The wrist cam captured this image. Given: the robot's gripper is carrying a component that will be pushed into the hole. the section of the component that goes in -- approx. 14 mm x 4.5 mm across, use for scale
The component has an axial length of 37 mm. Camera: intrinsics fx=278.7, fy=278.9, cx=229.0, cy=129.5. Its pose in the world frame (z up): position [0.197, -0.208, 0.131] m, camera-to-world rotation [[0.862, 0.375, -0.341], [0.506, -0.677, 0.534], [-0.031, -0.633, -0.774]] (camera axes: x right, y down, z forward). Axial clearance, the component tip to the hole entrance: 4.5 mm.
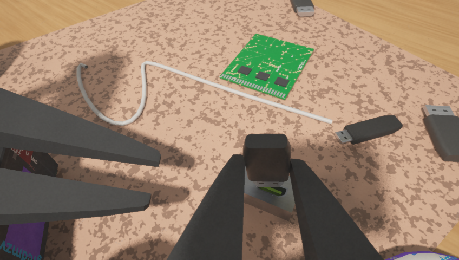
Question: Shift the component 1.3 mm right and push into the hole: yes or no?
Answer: No. Tilt the component's top 5° right and 7° to the far side, pivoting on its tip. Roll it 20° clockwise, as seen from its top. Then make that move, and guide it straight in.
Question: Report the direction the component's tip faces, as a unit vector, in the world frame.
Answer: [0.04, 0.14, -0.99]
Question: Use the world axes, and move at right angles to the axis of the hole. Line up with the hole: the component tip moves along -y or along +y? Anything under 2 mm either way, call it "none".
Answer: none
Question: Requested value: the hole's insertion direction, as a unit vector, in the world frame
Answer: [0.00, 0.00, -1.00]
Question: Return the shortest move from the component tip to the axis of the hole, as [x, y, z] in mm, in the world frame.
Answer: [1.3, 0.2, 0.0]
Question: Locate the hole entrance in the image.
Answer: (270, 188)
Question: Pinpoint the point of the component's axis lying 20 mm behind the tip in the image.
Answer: (267, 163)
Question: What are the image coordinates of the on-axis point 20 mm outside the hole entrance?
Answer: (274, 165)
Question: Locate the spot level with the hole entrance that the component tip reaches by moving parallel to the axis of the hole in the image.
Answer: (267, 187)
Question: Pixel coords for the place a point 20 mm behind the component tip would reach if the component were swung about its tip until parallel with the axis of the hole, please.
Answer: (272, 158)
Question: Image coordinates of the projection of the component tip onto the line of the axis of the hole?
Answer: (271, 183)
